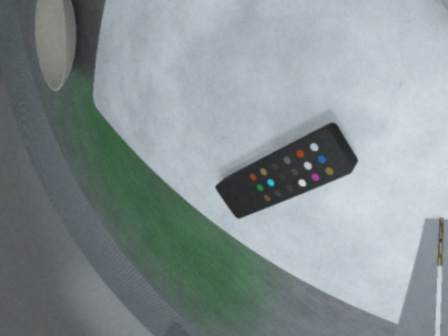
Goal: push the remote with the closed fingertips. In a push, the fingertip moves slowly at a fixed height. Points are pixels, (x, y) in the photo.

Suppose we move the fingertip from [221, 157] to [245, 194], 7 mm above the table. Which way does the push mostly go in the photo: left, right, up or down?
down

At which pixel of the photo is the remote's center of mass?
[277, 176]

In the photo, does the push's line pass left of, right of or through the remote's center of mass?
Left of it

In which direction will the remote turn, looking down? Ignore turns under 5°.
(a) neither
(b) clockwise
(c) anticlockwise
c
